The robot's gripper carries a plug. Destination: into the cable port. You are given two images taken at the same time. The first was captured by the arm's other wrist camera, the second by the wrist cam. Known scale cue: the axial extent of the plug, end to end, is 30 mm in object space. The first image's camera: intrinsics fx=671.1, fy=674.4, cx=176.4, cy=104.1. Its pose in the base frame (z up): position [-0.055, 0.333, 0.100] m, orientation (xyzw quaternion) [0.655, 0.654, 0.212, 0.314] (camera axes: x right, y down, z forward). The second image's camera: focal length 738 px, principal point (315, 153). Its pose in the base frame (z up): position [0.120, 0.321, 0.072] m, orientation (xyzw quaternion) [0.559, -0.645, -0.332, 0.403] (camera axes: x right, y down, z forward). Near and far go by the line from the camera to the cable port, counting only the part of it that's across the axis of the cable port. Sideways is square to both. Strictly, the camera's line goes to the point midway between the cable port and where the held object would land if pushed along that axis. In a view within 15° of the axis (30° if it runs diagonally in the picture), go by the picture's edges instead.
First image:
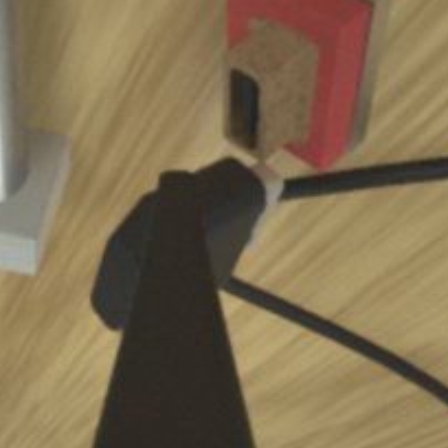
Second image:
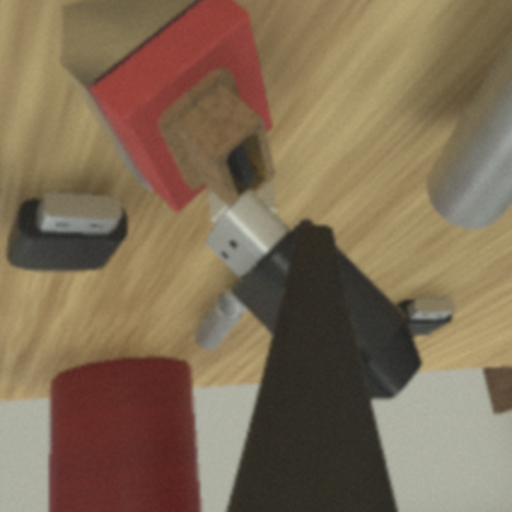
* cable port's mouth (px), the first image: (243, 110)
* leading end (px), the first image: (256, 204)
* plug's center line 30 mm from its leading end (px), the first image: (114, 284)
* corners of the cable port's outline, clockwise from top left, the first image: (229, 64), (260, 81), (257, 154), (229, 136)
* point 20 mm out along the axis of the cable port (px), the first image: (156, 181)
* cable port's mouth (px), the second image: (247, 168)
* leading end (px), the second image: (225, 216)
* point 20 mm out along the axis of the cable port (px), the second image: (344, 255)
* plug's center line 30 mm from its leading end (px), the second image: (388, 379)
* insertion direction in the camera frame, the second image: [-0.71, -0.61, 0.35]
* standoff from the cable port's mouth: 7.3 mm
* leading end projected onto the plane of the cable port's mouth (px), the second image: (189, 181)
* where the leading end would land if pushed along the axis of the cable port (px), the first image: (285, 178)

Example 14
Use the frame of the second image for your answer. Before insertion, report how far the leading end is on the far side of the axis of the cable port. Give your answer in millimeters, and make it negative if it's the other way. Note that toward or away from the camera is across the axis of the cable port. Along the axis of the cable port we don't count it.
-11.3

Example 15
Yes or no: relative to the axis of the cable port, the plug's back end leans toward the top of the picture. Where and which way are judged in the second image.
no

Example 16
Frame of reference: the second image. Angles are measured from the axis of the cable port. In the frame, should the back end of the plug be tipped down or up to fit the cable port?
up

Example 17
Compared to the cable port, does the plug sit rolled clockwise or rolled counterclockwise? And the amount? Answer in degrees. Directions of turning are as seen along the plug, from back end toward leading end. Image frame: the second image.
clockwise, 7°

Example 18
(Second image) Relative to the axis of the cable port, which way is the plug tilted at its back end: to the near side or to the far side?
far side
